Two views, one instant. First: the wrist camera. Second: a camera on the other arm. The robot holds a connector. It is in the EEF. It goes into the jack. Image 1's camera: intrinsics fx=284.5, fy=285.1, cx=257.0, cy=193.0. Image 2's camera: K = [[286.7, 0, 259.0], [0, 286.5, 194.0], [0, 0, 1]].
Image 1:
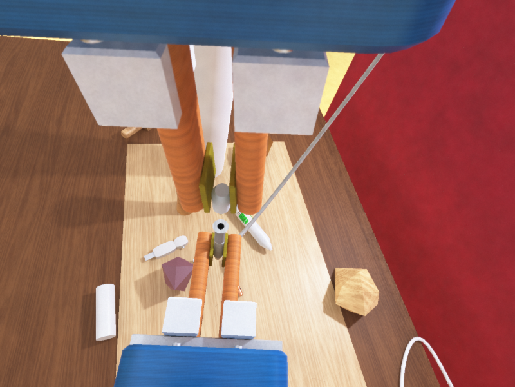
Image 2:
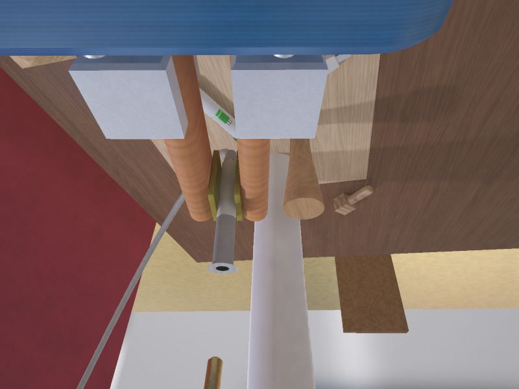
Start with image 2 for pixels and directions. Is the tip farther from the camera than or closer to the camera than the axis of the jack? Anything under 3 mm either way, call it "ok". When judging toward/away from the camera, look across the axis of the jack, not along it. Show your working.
Image 2: tip at (215, 359), jack at (222, 268)
Image 1: tip at (220, 211), jack at (220, 226)
Let g be the gap along the axis, d the offset away from image 2's camera, and s the offset to the right in image 2
s ≈ 0.0 mm
In image 2 it looks 23.5 mm out along the axis: 0.94 g + 0.35 d = 23.5
In image 1 it looks 8.0 mm out along the axis: 0.46 g + 0.88 d + 0.13 s = 8.0
Solving: g = 26.8 mm, d = -4.9 mm
Final answer: Closer
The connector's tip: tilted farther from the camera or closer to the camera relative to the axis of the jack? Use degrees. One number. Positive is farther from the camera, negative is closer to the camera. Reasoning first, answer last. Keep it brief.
If it were straight, the connector would be seen about 85° from end-on
It's seen about 64° from end-on
Its back end leans 85 - 64 = 21° closer to the camera, so its tip points farther from the camera
Final answer: 21
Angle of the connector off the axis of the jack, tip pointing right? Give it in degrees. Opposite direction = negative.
3
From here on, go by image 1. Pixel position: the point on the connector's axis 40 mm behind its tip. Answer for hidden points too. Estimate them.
(221, 195)
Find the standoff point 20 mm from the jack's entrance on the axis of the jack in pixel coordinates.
(222, 210)
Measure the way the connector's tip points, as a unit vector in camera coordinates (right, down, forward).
[-0.14, 0.23, 0.96]
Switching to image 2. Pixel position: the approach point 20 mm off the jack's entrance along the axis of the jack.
(217, 333)
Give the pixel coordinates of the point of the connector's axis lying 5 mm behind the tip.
(213, 379)
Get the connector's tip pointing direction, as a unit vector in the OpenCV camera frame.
[0.00, -0.56, 0.83]
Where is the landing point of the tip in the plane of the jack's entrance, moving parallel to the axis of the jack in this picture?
(222, 262)
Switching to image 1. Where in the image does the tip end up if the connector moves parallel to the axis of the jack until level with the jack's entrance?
(218, 233)
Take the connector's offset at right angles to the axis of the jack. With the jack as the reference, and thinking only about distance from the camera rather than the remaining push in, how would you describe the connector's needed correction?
Further from the camera
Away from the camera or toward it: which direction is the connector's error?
Toward the camera.
